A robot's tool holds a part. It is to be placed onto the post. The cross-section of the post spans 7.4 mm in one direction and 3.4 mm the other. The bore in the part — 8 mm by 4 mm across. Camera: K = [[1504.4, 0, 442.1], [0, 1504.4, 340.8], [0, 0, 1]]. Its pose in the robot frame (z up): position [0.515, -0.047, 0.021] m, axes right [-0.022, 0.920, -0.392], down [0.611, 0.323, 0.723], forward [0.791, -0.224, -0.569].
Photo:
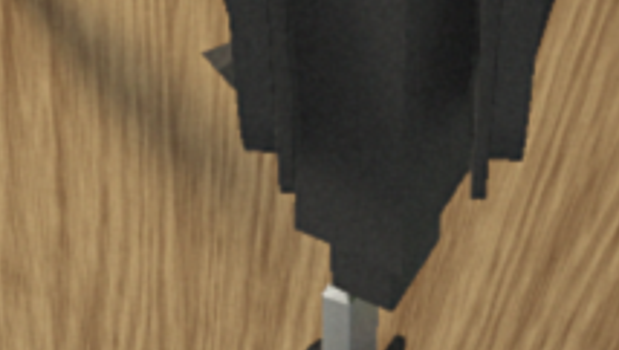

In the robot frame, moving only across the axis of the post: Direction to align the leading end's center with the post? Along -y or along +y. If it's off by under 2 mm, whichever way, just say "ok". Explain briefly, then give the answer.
Move right ≈ -3.6 mm, along [0.03, 0.92, -0.40]
Move to the far side ≈ 0.5 mm, along [0.07, -0.40, -0.91]
y: -3.6 × 0.92 + 0.5 × -0.4 = -3.5 mm
So: -y
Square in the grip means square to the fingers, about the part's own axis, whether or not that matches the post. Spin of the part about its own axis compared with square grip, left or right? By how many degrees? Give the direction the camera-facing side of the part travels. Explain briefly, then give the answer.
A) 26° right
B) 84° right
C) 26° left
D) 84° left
Across its leading end, its midline runs from (355, 249) to (417, 276)
Square in the fingers, that would run from (351, 261) to (421, 263)
So it's rolled about 26° left
So: C
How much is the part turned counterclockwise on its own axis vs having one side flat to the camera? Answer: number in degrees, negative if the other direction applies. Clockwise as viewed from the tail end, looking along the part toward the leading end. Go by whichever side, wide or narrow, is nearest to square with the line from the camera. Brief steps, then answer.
Across its leading end, its midline runs from (355, 249) to (417, 276)
Square to the camera, that would run from (351, 262) to (421, 262)
So it's rolled about 28° clockwise
So: -28
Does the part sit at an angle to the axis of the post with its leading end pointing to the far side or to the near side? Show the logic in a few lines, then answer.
Leading end at (386, 262)
30 mm back along its center line: (387, 58)
If it were straight, that would be at (395, 29)
The difference has a component of 26.4 px to the near side
At about 6.78 px/mm, that's 26.4 / 6.78 = 3.9 mm
Its tail end leans asin(3.9 / 30) = 7° that way, so its leading end points to the far side
So: far side
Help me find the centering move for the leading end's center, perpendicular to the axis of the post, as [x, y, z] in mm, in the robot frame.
[-0.1, -3.6, 1.0]
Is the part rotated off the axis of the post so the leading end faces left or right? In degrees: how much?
1° right
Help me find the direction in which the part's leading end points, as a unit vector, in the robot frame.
[1.00, -0.03, -0.05]
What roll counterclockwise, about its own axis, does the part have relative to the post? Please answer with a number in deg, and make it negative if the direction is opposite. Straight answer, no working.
-1
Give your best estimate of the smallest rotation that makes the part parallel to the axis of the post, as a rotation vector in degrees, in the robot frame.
[0, -7, 2]
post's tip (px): (351, 272)
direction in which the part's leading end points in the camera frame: [-0.03, 0.57, 0.82]
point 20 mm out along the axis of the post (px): (353, 127)
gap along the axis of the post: 2.2 mm
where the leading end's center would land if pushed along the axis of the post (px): (385, 277)
